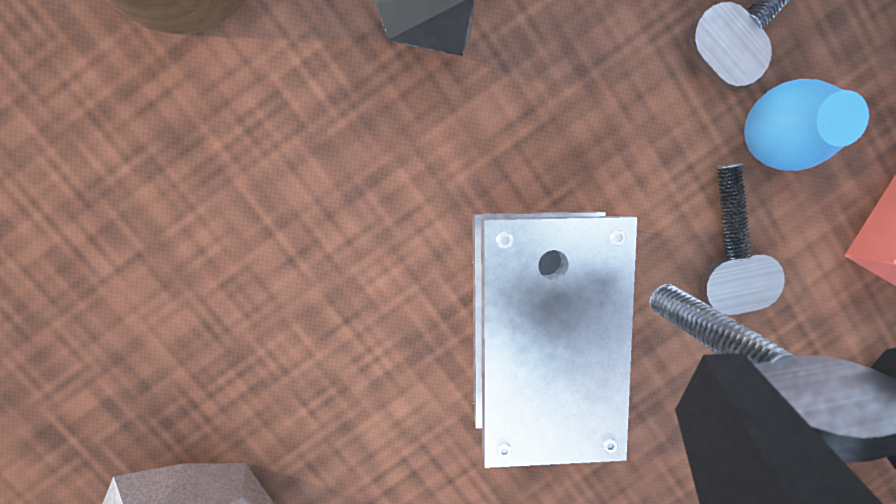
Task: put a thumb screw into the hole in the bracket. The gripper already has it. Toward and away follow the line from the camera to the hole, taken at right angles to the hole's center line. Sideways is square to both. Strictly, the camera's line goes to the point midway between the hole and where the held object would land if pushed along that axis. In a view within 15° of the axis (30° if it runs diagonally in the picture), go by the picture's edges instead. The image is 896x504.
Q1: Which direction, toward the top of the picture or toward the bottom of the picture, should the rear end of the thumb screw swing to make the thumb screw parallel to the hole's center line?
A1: Up
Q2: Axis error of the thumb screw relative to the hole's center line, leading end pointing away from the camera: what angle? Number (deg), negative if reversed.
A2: -16
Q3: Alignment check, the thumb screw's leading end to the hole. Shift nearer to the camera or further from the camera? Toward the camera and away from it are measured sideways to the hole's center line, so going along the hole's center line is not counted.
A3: Nearer
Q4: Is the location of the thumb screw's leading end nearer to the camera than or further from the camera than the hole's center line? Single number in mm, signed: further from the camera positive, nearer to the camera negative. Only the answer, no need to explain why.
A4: 22.3
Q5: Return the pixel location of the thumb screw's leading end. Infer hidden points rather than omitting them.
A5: (662, 297)
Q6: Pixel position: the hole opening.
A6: (553, 265)
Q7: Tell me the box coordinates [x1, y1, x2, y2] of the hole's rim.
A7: [538, 250, 568, 280]
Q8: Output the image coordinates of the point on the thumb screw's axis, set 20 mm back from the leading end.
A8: (728, 338)
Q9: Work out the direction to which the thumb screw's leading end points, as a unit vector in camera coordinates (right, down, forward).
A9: [-0.26, -0.34, 0.90]
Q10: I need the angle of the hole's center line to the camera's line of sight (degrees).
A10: 19
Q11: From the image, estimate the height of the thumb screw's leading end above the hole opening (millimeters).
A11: 17.5
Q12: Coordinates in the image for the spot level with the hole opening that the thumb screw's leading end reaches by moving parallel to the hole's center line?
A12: (630, 282)
